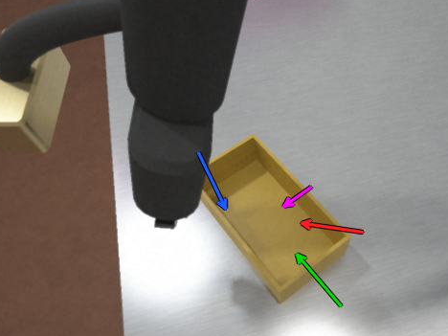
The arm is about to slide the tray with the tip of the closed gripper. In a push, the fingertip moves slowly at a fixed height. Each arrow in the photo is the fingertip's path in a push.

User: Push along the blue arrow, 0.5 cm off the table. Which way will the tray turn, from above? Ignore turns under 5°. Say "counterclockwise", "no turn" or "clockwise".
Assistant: counterclockwise
